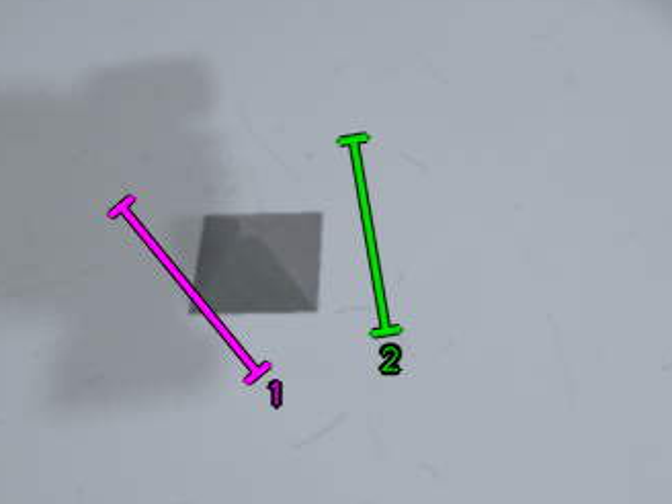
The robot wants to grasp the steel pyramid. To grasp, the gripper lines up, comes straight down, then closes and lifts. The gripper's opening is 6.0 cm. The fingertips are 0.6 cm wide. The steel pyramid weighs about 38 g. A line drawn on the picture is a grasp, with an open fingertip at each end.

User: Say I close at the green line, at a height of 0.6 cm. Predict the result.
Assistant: The fingers miss it, and close on air.
